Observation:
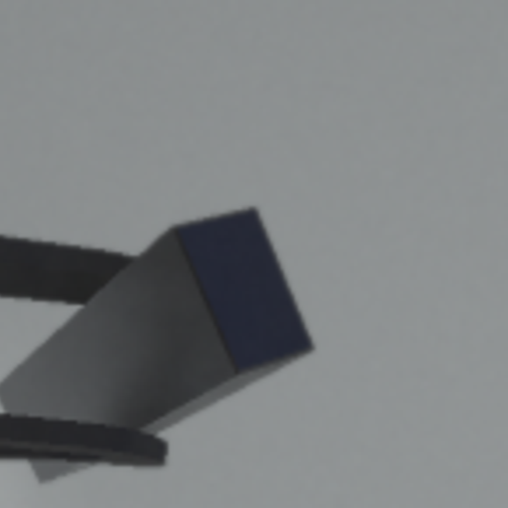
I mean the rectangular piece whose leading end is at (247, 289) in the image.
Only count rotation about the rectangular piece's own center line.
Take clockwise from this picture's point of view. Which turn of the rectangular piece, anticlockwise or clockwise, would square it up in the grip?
clockwise
